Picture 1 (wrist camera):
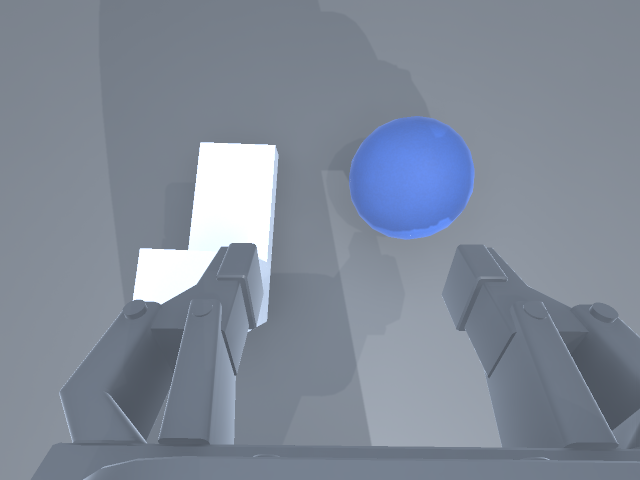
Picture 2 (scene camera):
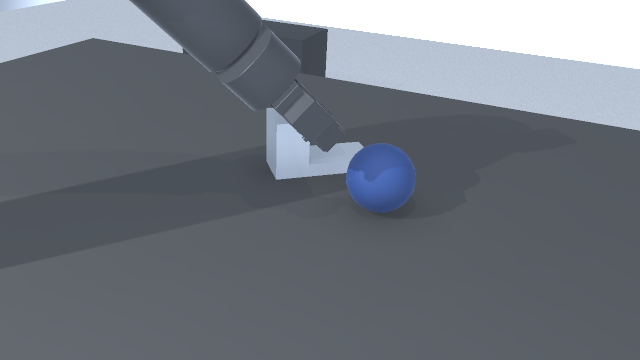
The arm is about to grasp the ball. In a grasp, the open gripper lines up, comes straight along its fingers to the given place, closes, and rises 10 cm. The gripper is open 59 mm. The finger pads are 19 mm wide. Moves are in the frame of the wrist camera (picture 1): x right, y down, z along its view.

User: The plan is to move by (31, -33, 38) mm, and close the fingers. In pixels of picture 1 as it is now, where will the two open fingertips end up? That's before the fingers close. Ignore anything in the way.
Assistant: (348, 185) and (483, 186)

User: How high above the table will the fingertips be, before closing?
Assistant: 34 mm

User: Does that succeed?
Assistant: Yes
